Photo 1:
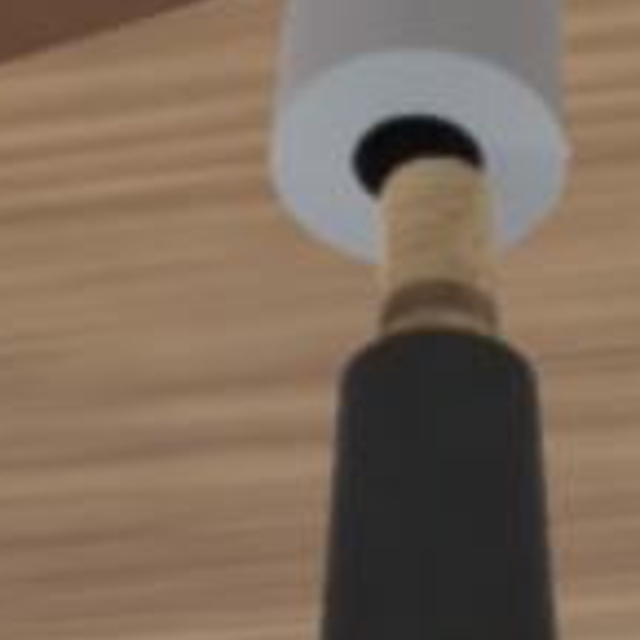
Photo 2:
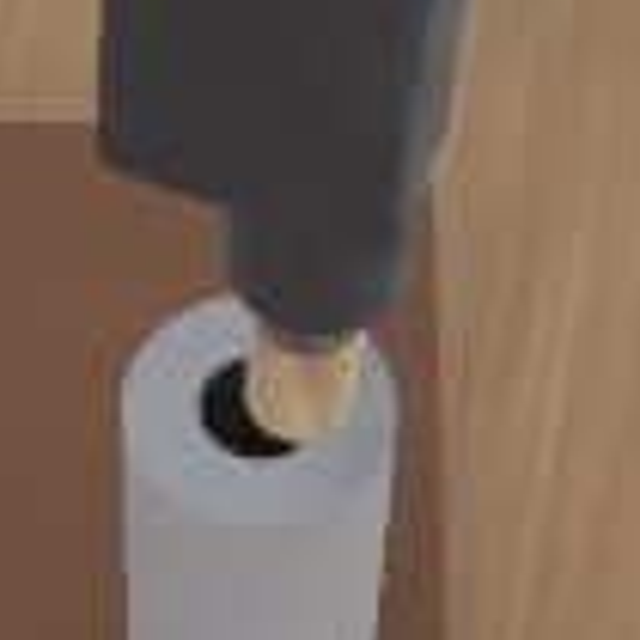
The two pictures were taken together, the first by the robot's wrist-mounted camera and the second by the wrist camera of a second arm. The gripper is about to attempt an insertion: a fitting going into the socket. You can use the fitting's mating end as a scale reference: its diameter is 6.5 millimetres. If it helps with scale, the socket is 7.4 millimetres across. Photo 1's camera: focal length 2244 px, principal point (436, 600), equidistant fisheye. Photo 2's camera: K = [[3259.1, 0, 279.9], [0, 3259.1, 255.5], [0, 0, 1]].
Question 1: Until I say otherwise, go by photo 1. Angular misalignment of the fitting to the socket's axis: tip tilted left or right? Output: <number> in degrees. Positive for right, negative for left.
-1
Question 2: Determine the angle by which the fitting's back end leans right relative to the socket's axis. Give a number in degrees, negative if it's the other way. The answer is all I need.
1
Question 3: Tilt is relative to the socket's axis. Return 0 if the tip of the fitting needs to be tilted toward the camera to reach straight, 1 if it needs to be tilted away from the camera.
1
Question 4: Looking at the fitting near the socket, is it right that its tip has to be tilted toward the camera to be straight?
No
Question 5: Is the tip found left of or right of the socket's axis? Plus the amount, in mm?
right, 1.2 mm
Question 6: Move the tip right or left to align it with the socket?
left
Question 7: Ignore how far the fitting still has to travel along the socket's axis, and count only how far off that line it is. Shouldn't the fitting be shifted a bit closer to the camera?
Yes
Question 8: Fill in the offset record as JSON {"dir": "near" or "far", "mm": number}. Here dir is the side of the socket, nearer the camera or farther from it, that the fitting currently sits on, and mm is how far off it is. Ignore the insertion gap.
{"dir": "far", "mm": 2.0}
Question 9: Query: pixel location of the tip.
(438, 197)
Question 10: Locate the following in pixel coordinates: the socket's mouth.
(417, 163)
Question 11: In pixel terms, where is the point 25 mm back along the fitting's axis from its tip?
(438, 559)
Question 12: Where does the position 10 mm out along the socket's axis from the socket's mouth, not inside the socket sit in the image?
(412, 291)
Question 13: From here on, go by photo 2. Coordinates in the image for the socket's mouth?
(259, 407)
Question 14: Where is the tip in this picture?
(298, 397)
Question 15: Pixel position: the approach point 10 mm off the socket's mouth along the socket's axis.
(263, 314)
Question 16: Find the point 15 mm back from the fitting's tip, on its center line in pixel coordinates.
(316, 252)
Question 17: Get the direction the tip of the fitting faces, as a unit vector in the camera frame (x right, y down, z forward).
[-0.06, 0.58, 0.81]
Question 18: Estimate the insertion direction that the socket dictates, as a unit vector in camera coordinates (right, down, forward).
[-0.02, 0.57, 0.82]
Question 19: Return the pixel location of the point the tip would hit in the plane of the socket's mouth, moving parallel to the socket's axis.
(298, 402)
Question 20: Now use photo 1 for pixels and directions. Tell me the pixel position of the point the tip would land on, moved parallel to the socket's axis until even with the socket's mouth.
(438, 190)
